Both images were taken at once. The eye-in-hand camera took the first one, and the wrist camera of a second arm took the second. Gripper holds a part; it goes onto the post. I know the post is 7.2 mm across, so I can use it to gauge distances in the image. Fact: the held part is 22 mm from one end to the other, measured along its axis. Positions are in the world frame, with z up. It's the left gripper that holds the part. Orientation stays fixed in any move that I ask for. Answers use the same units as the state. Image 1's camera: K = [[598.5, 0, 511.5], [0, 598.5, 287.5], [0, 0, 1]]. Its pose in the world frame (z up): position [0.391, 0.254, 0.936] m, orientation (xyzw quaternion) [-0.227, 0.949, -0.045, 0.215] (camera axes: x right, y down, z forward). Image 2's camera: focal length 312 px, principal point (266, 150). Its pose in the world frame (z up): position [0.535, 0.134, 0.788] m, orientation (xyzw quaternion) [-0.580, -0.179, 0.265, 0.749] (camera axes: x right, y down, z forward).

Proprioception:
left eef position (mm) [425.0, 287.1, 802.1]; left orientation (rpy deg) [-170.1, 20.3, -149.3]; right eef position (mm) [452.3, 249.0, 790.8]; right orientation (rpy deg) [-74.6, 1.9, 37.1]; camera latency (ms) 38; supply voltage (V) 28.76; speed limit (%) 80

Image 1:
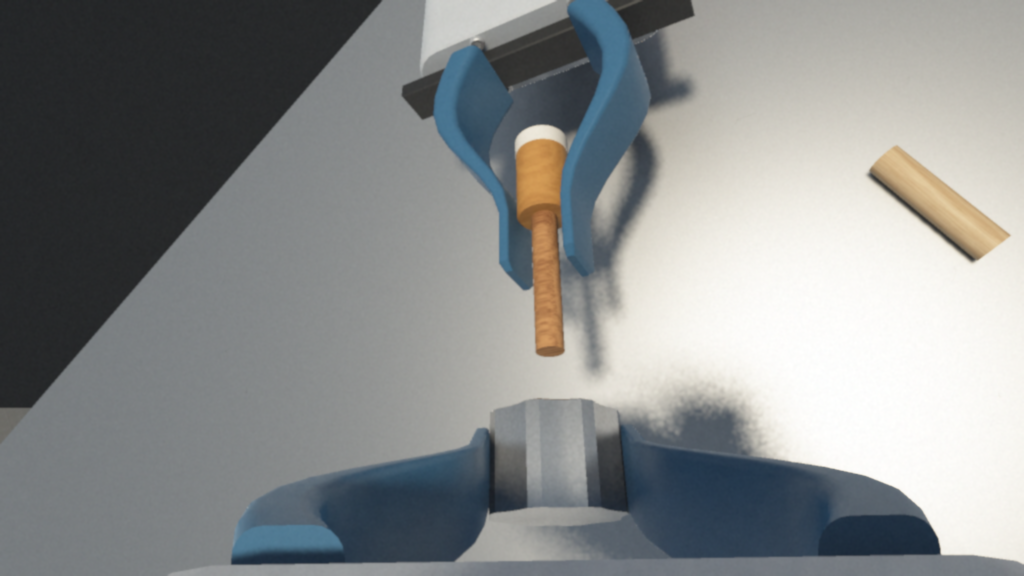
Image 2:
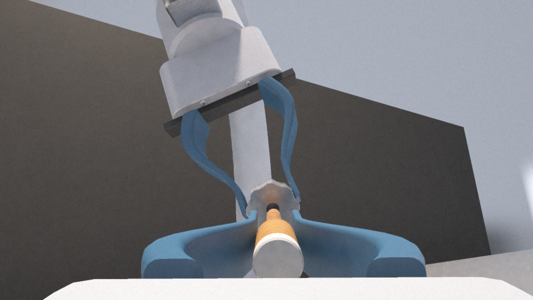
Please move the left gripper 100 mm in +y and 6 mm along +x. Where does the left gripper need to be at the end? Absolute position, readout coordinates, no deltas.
[431.0, 387.1, 802.1]
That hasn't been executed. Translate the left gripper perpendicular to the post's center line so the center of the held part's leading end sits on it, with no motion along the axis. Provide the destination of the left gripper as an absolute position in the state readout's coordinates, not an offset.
[425.0, 287.1, 802.0]
